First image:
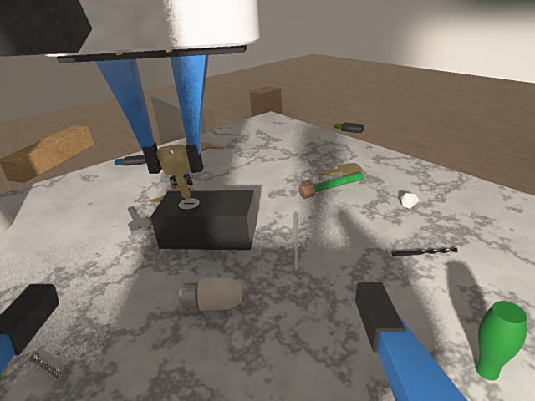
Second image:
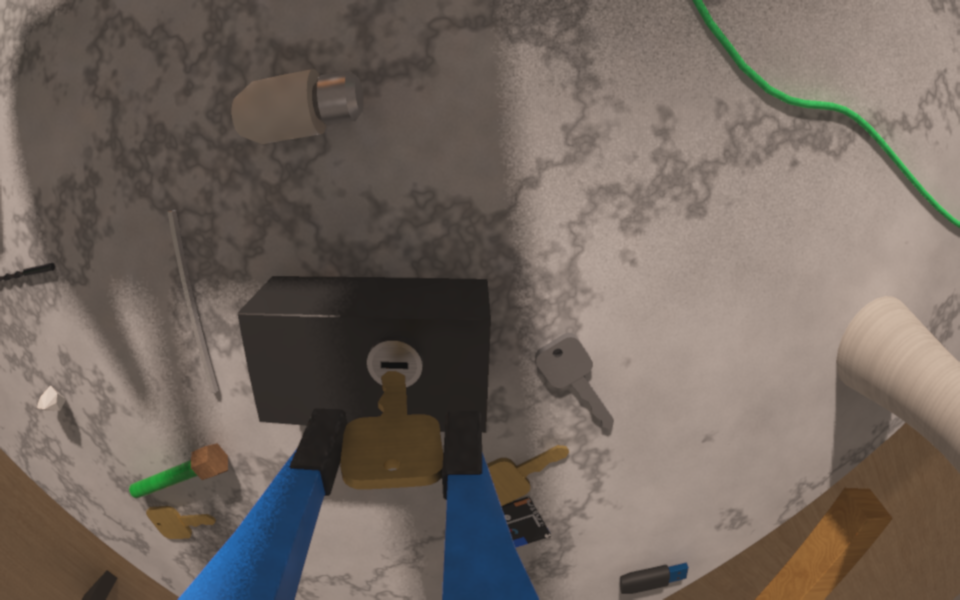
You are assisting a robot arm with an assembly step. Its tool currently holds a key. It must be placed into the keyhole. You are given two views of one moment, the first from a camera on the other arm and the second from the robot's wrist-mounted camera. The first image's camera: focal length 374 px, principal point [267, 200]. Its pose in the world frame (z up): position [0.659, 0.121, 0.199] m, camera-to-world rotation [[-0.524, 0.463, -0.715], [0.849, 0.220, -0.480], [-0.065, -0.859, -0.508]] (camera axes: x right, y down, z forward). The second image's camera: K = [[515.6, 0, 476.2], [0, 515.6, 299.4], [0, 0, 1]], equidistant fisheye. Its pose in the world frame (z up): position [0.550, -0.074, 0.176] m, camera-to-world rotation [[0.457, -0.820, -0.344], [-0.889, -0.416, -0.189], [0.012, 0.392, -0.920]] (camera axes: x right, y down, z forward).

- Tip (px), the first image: [188, 198]
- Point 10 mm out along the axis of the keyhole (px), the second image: [390, 382]
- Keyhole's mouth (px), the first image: [189, 203]
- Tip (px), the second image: [391, 373]
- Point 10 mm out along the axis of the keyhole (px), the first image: [187, 193]
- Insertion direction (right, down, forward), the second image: [-0.01, -0.39, 0.92]
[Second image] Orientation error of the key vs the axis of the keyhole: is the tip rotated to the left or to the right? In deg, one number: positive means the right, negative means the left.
-7
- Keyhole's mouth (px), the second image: [394, 365]
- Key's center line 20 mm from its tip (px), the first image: [181, 177]
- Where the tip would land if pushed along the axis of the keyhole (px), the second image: [393, 365]
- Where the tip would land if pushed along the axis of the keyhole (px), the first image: [189, 203]
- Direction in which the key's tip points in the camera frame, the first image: [0.20, 0.85, 0.49]
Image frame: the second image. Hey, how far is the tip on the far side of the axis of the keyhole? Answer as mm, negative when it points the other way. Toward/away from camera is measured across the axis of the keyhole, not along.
0
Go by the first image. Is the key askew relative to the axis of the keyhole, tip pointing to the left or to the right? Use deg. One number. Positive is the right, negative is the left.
7
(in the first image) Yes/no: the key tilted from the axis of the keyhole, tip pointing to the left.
No
